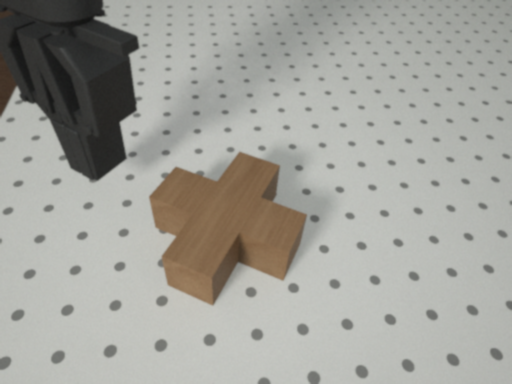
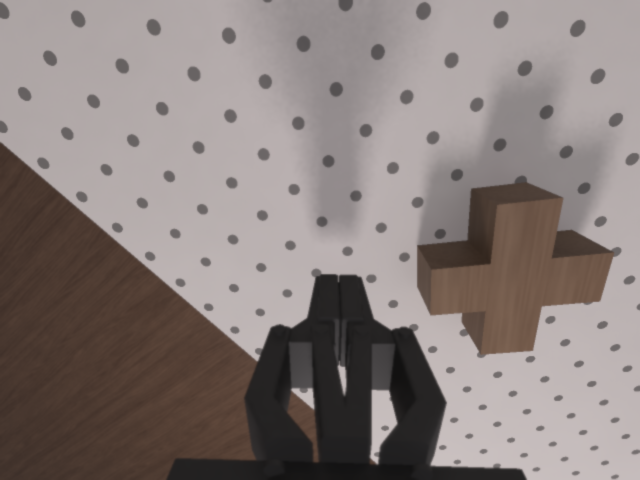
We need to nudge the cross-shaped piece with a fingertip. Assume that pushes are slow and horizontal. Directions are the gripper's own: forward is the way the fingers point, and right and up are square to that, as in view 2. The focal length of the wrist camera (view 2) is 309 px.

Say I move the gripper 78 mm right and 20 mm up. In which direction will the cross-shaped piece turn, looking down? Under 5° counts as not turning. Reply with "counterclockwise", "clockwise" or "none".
clockwise

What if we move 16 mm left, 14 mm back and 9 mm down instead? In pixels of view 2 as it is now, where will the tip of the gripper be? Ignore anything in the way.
(303, 328)
